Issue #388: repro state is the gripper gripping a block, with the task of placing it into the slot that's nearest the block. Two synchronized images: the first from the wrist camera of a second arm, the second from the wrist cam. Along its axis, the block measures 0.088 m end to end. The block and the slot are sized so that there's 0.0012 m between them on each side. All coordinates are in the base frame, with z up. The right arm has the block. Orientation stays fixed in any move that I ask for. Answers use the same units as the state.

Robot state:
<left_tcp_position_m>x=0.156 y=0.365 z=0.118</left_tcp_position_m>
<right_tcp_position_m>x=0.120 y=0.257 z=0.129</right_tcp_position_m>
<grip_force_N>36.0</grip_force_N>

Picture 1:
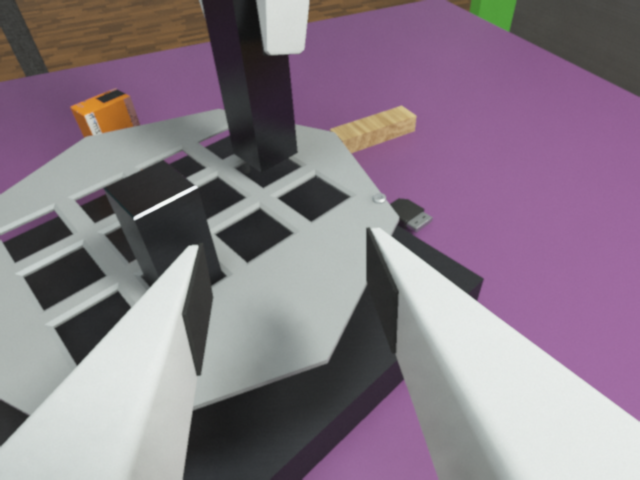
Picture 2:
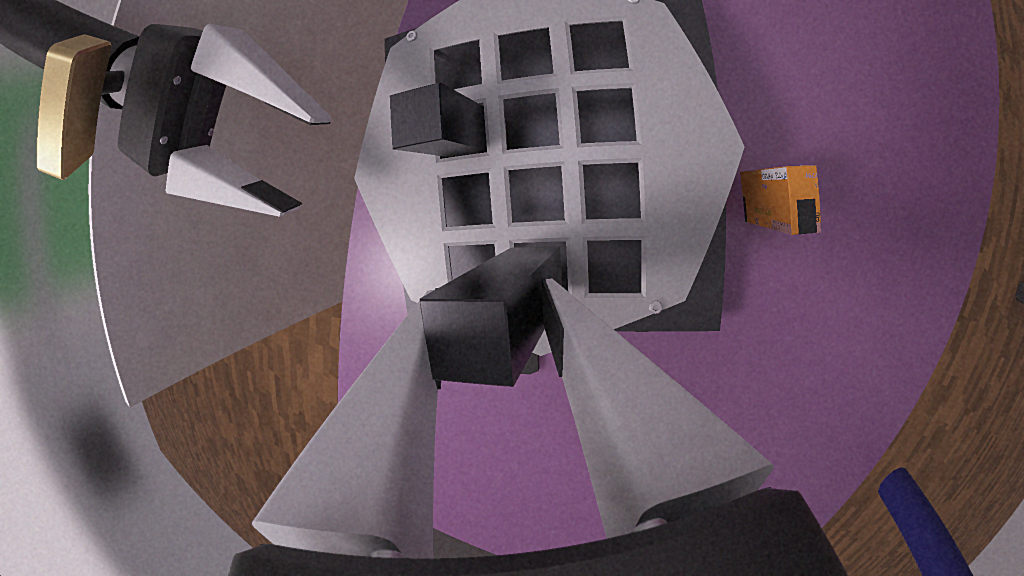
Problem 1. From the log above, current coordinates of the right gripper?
x=0.120 y=0.257 z=0.129
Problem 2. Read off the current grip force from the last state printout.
36.0 N
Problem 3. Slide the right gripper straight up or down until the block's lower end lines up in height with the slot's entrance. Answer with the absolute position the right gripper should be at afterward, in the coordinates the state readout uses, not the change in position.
x=0.120 y=0.257 z=0.122
